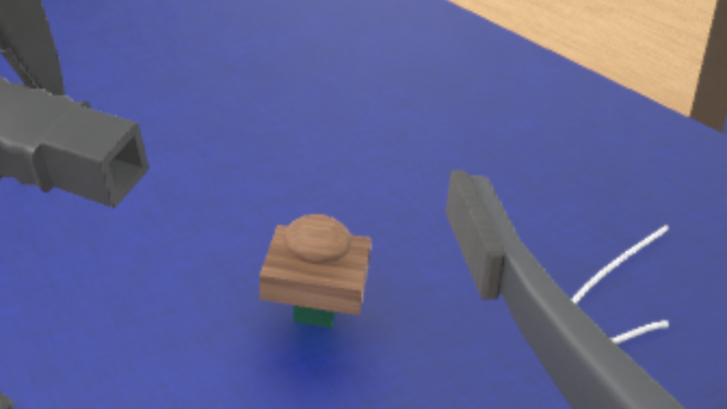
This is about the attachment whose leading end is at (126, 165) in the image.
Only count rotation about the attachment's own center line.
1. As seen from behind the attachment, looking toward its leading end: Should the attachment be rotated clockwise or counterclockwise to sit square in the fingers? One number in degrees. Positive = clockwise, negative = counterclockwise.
7.4
